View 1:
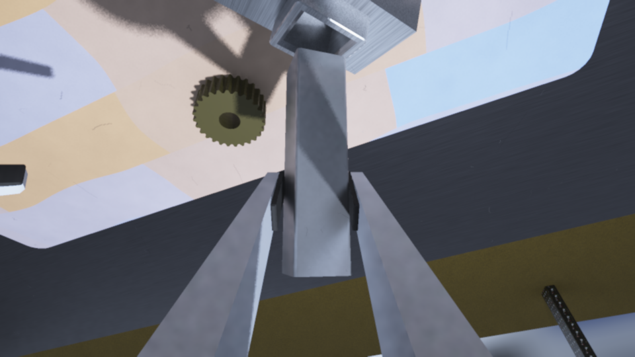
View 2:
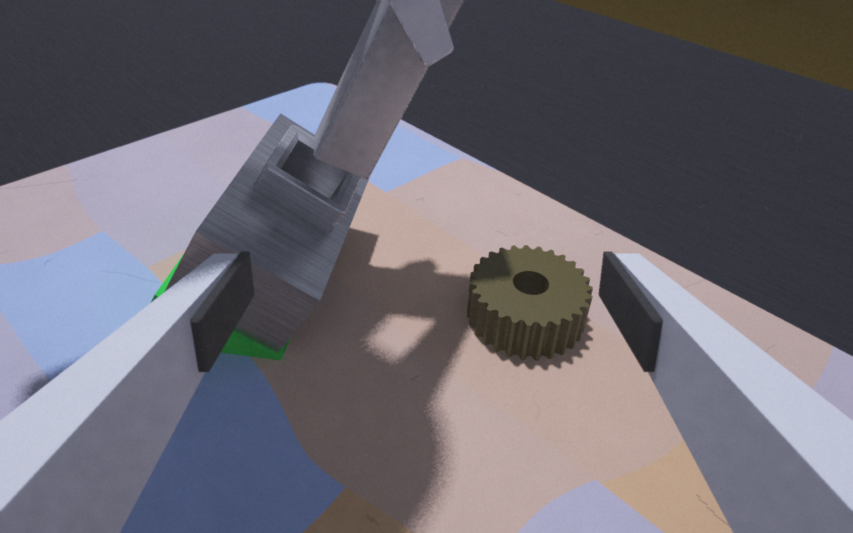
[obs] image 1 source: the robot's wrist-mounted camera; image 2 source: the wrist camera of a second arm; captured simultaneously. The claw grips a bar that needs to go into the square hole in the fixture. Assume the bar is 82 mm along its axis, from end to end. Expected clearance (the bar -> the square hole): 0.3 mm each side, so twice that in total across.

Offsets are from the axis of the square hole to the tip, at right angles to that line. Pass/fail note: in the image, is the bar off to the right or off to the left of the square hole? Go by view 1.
Off to the right
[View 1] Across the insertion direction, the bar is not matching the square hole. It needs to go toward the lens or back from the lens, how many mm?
Toward the lens, 5.9 mm.
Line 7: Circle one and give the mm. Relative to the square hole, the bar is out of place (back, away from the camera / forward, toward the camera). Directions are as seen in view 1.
Back, away from the camera, 5.9 mm
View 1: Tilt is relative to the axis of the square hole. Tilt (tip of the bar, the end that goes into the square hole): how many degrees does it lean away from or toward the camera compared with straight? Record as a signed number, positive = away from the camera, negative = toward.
1.8°
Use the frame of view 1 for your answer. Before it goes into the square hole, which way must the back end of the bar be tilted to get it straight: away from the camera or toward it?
The back end must be tilted 1.8° away from the camera.
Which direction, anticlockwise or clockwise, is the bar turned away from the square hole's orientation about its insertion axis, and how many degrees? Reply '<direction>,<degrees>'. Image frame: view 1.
anticlockwise,11.1
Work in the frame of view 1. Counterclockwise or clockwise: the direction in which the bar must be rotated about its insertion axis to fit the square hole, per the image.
clockwise
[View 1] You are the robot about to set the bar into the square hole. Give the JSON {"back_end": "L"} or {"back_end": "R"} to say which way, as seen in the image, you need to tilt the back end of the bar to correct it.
{"back_end": "L"}
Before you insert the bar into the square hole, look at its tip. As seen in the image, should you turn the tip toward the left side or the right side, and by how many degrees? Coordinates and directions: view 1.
The right side, 11.7 degrees
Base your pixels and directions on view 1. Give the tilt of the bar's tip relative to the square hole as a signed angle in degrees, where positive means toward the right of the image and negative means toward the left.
-11.7°
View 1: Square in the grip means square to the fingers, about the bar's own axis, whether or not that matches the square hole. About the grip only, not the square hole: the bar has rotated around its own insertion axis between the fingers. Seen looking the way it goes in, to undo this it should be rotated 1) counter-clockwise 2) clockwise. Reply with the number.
1
